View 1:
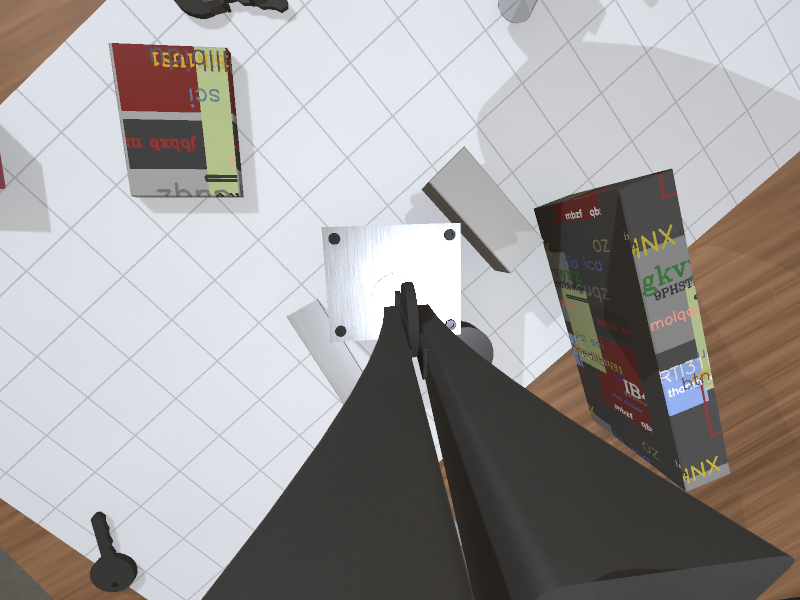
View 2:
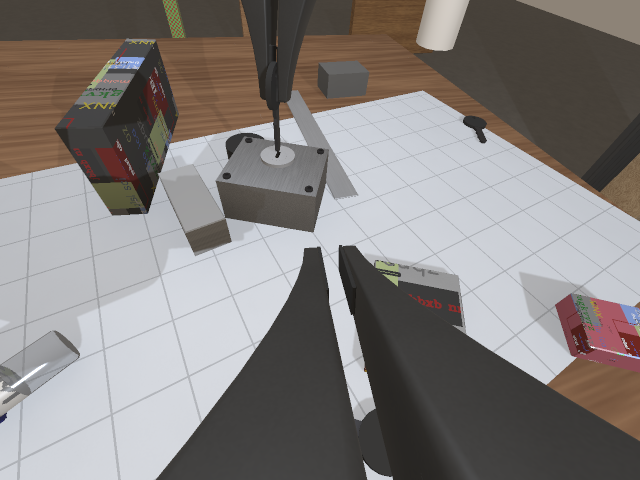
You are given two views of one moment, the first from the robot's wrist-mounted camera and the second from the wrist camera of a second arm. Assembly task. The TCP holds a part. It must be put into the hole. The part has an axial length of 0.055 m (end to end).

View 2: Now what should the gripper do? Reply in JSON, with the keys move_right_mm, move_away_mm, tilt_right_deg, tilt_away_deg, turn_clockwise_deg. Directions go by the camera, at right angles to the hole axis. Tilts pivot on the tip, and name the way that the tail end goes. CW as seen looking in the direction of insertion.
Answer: {"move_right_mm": -0.2, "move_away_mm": 0.1, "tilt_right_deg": 0, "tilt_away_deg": 0, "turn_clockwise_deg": 0}
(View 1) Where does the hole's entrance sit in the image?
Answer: (397, 298)
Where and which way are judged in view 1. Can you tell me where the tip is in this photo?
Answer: (397, 299)
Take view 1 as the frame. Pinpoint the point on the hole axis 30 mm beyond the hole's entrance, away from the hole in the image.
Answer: (404, 310)
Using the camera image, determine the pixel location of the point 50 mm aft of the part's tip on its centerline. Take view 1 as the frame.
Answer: (411, 324)
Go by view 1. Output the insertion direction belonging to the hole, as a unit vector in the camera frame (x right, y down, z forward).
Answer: [-0.10, -0.16, 0.98]
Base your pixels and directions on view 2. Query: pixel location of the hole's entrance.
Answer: (277, 154)
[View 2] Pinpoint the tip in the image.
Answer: (277, 150)
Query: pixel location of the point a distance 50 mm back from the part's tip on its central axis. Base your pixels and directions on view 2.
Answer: (273, 73)
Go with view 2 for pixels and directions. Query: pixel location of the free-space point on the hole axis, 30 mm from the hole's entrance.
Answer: (275, 113)
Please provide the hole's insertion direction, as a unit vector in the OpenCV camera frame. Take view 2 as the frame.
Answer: [-0.07, 0.65, 0.76]
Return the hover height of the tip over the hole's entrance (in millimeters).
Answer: 3.1 mm
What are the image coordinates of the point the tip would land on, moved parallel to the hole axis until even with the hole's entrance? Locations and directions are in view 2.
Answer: (278, 154)
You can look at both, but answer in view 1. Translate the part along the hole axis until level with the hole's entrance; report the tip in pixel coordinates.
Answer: (397, 298)
